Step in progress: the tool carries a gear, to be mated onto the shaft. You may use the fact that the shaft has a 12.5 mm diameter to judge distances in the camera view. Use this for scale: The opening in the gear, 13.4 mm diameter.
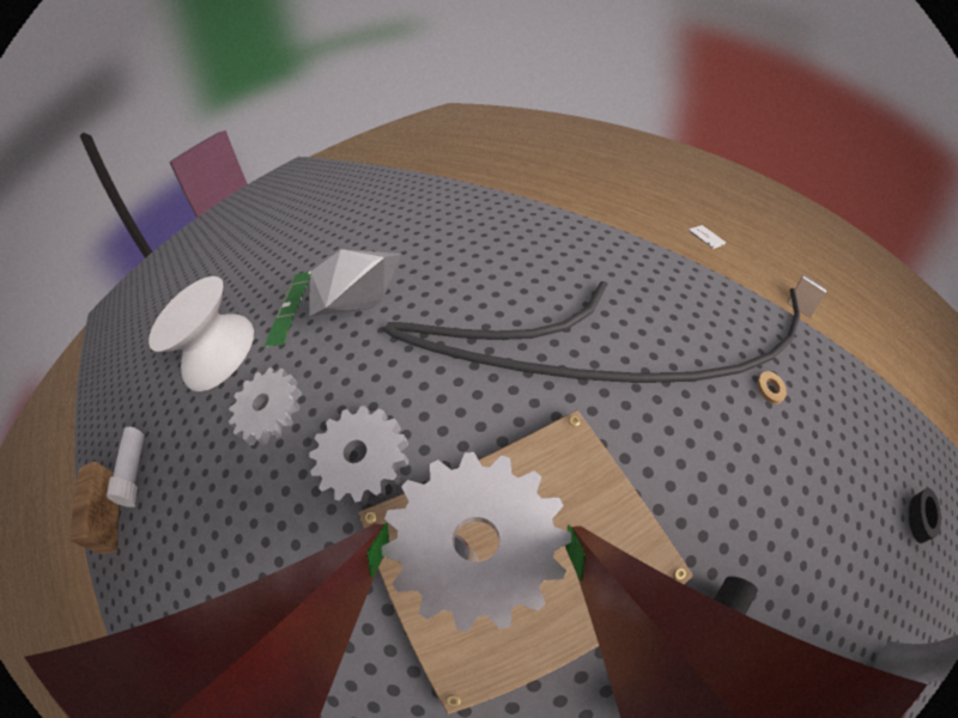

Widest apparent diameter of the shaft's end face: 32 px
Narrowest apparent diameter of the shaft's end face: 30 px
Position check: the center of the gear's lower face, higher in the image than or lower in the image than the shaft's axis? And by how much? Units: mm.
Higher, 2.1 mm
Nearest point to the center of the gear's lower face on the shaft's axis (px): (445, 548)
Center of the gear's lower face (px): (476, 542)
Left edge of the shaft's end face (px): (433, 550)
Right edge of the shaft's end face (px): (465, 551)
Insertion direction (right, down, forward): [0.08, 0.62, 0.78]
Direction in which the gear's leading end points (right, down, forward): [0.01, 0.61, 0.79]
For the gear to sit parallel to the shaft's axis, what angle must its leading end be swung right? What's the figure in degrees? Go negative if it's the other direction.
4
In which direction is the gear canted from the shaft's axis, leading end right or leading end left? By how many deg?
Left, 4 degrees
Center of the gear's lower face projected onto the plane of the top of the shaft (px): (478, 545)
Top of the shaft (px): (449, 551)
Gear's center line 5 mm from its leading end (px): (476, 540)
